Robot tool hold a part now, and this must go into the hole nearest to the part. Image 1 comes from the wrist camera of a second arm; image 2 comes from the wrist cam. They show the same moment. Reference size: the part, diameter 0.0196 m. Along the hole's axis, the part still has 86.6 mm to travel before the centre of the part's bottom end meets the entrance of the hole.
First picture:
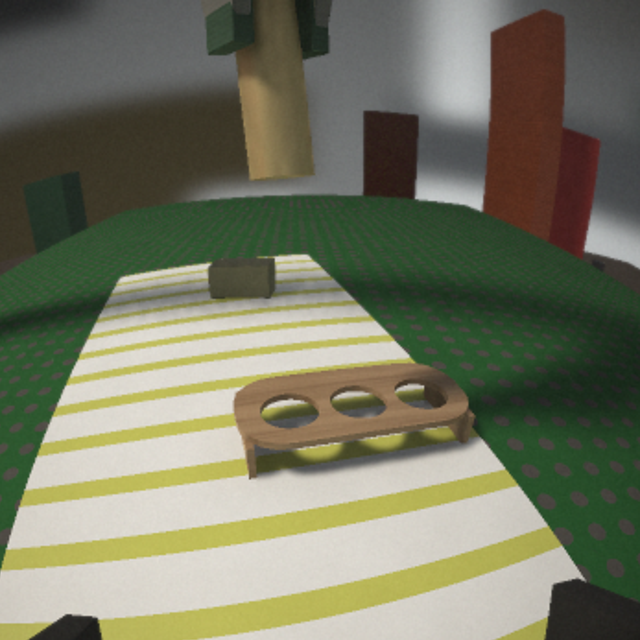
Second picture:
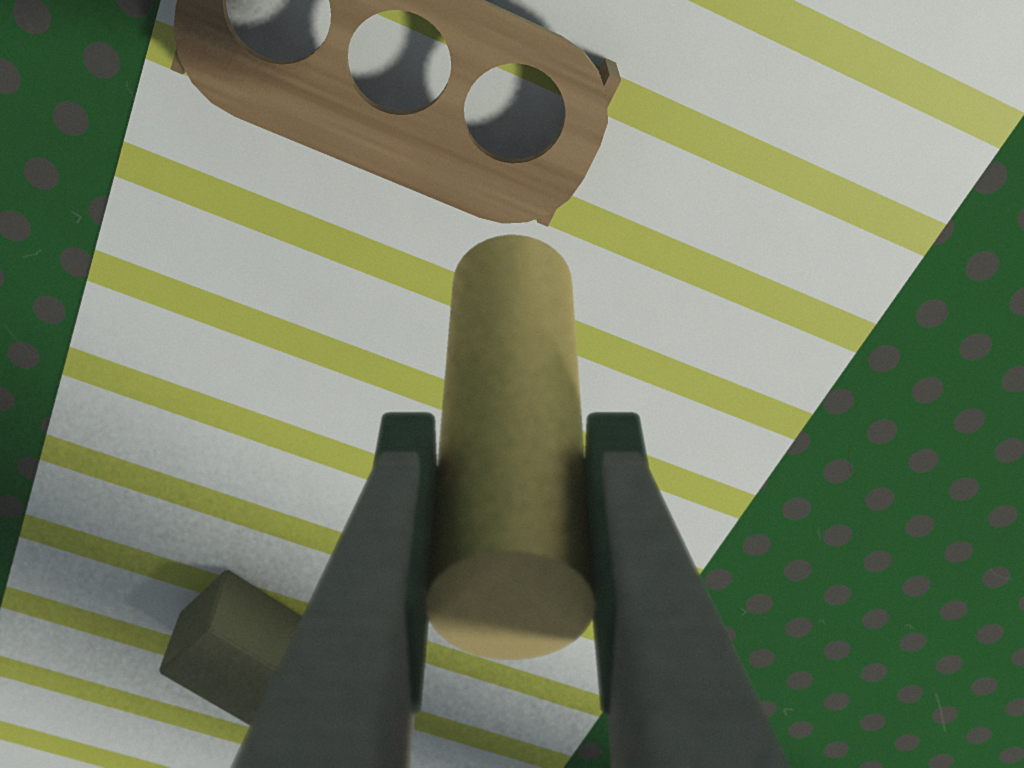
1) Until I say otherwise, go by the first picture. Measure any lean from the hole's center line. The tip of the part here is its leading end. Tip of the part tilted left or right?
Right
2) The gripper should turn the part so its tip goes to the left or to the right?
So the tip goes to the left.
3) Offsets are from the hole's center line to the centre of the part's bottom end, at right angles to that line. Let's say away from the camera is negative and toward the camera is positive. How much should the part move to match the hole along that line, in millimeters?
+1.0 mm
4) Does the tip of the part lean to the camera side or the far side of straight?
It leans to the camera side, by 6°.
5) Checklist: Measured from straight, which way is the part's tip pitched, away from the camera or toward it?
The tip is pitched 6° toward the camera.
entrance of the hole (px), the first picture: [289, 410]
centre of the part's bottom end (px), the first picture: [282, 177]
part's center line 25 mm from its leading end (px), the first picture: [274, 102]
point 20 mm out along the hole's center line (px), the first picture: [288, 365]
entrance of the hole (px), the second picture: [514, 114]
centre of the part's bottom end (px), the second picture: [512, 286]
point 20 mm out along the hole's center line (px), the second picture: [514, 143]
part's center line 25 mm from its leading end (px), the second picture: [511, 382]
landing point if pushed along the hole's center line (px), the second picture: [512, 118]
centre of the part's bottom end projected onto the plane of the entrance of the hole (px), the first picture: [289, 408]
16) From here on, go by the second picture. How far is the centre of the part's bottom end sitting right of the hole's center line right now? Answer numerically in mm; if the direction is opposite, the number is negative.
-0.6
